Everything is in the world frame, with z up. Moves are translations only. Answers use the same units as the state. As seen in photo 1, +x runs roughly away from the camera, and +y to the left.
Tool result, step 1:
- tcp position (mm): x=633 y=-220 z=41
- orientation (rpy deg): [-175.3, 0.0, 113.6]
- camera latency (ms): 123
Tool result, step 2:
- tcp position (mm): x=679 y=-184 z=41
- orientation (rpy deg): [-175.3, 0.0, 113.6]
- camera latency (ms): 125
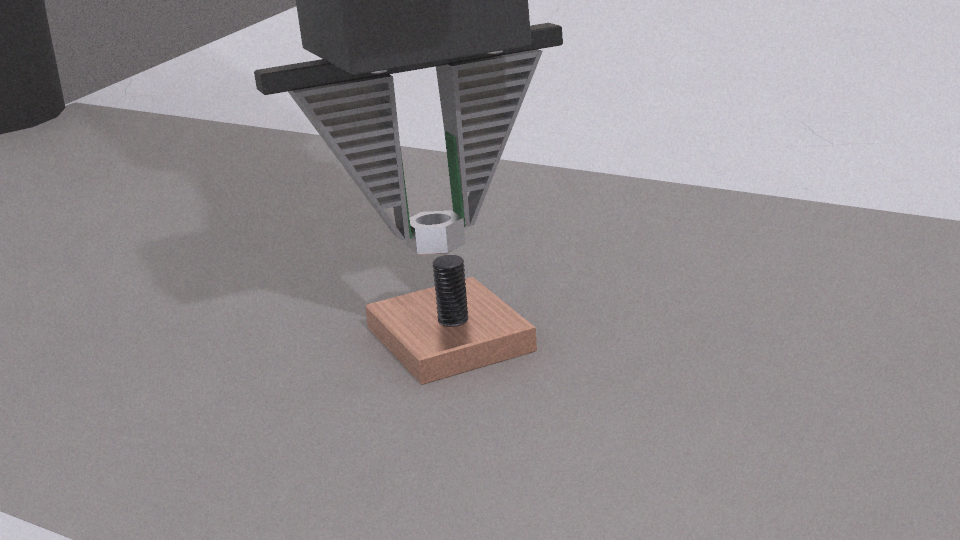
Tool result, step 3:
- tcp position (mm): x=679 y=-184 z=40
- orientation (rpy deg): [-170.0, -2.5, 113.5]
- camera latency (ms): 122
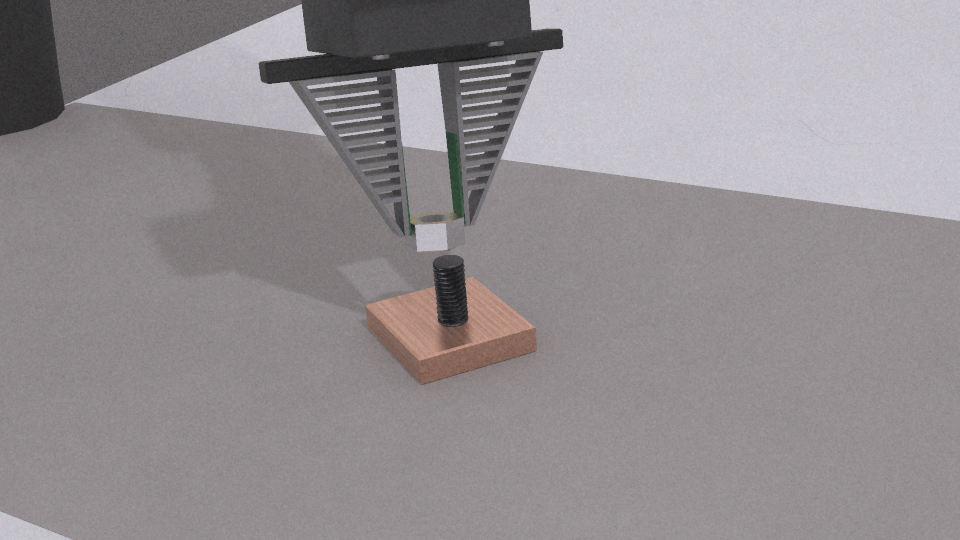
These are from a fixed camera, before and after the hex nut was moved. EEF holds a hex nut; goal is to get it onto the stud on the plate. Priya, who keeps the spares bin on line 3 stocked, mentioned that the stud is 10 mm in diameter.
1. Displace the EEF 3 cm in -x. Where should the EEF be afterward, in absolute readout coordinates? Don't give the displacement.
x=649 y=-184 z=40
